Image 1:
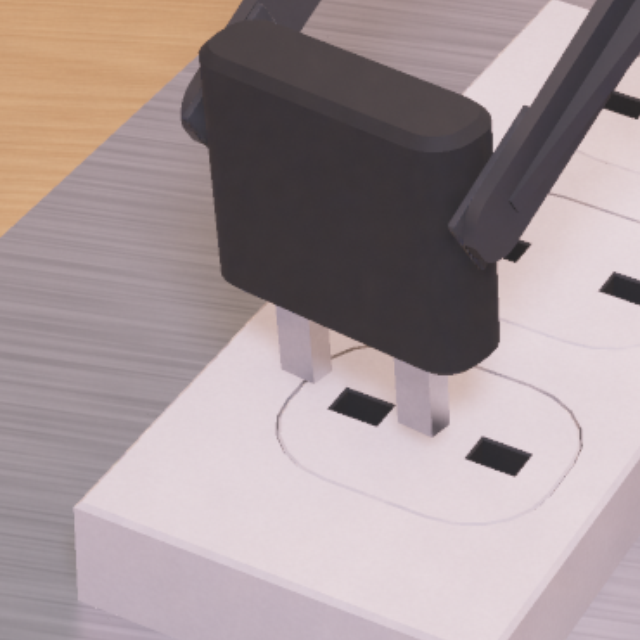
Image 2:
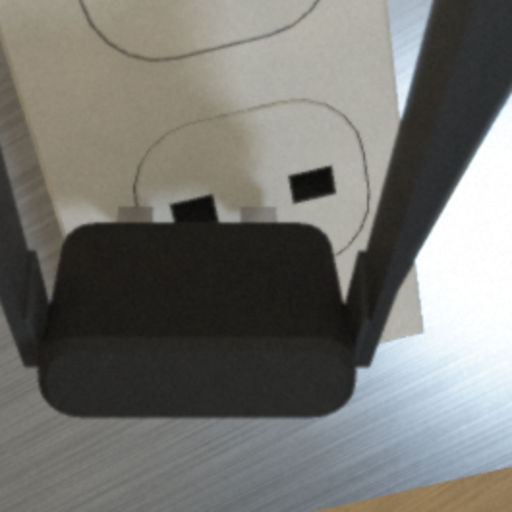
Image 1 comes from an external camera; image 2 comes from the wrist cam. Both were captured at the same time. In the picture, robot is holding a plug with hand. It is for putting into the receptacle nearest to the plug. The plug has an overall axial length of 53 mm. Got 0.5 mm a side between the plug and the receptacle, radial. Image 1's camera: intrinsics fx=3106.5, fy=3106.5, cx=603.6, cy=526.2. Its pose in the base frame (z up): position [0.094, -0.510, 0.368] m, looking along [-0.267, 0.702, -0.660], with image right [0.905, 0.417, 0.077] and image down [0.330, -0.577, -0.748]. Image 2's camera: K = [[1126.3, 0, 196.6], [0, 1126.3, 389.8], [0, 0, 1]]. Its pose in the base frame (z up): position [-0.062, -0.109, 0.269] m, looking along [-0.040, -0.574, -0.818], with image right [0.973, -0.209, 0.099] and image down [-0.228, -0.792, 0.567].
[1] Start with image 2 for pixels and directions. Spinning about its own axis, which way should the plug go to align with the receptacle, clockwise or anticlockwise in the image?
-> It should go anticlockwise.

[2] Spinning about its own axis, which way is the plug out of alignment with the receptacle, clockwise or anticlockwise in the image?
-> It's out clockwise.

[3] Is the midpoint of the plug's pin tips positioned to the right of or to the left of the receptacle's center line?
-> left

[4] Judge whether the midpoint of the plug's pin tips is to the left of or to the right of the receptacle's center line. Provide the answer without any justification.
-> left

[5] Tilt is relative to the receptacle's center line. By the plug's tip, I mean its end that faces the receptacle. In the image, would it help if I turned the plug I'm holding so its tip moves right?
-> No

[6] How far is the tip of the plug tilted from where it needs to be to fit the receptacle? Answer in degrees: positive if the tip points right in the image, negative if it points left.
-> +6°

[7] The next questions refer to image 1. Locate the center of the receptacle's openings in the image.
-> [429, 431]

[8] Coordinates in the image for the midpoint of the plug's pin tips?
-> [364, 399]

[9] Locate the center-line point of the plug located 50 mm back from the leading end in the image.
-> [343, 97]

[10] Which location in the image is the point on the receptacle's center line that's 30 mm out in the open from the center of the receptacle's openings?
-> [438, 262]

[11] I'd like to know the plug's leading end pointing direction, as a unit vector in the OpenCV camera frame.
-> [0.01, 0.78, 0.62]

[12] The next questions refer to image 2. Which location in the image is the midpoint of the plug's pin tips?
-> [197, 215]

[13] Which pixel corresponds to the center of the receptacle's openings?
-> [253, 199]

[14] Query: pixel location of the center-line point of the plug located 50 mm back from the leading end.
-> [197, 371]

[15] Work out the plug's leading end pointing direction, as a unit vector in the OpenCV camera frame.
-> [0.00, -0.58, 0.82]

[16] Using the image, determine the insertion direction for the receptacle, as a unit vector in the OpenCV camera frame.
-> [-0.10, -0.57, 0.82]

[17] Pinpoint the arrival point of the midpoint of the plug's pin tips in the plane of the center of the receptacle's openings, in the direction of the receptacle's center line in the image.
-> [196, 211]

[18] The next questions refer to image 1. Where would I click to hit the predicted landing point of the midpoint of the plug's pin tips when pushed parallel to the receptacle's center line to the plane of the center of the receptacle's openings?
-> [364, 407]

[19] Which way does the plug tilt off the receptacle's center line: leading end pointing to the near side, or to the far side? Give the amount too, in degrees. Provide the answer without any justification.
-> near side, 3°

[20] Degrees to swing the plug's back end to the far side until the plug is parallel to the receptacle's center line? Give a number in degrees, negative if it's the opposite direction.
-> -3

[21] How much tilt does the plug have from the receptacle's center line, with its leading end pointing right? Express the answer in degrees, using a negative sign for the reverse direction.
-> 5

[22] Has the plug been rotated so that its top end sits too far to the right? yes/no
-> no
